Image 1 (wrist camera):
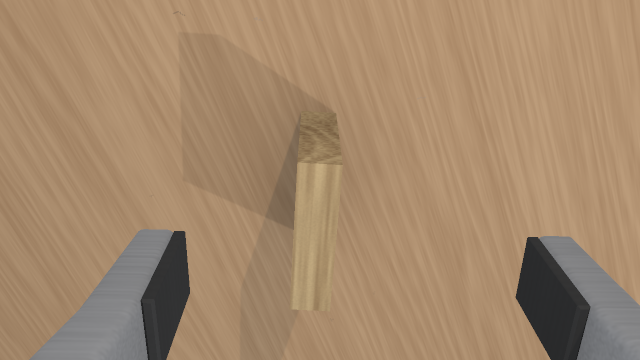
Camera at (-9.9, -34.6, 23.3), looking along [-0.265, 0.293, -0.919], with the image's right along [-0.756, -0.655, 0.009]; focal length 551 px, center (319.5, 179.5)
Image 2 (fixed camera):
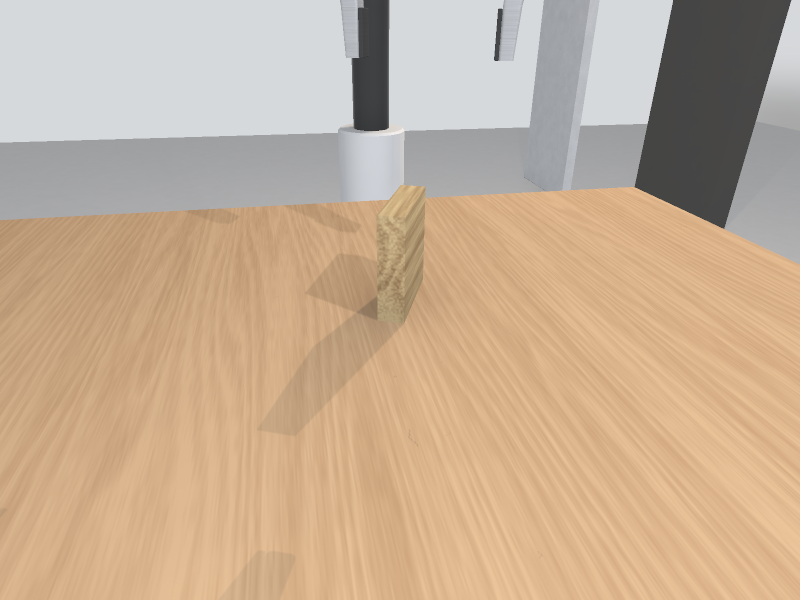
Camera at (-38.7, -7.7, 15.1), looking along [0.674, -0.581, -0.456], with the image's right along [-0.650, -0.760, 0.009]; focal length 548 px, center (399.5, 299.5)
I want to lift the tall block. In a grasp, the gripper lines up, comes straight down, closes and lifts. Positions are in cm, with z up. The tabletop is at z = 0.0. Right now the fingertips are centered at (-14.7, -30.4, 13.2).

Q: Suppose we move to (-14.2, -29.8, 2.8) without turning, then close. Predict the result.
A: It's held firmly, and lifts cleanly.

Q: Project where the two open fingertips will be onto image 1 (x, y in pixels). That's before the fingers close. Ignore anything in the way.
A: (225, 121) and (408, 125)

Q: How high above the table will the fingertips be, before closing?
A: 2.8 cm

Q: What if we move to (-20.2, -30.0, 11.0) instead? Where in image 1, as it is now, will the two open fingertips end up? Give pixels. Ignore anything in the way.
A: (360, 339) and (614, 342)

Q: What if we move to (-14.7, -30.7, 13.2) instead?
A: (198, 250) and (533, 256)

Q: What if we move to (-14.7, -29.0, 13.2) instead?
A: (152, 302) and (474, 306)
